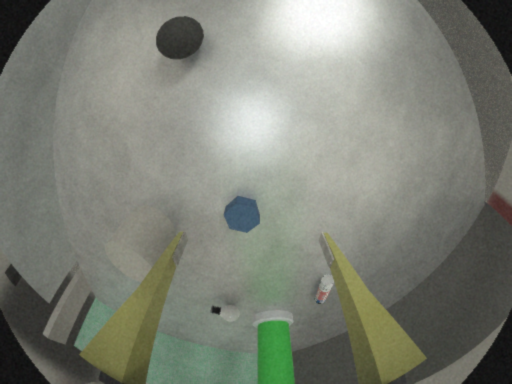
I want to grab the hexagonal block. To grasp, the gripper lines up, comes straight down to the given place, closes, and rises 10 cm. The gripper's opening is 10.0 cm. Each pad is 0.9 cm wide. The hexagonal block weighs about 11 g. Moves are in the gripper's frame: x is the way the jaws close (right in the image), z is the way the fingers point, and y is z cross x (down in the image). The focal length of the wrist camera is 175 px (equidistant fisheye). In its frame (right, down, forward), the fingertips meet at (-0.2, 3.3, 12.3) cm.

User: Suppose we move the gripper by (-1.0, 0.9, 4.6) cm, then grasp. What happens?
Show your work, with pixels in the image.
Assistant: Open fingertips: (194, 210) and (295, 211)
Their height above the table: 0.9 cm
Way in: clear.
The fingers overlap it by 0.6 cm from their tips.
Width at the pads: 3.2 cm
Once gripped, the pads press on it about 5° from head-on.
Weight: about 11 g
Center of mass: (242, 214), 0.5 cm horizontally from the middle of where it's gripped
The pads can hold that.
Answer: It's held firmly, and lifts cleanly.
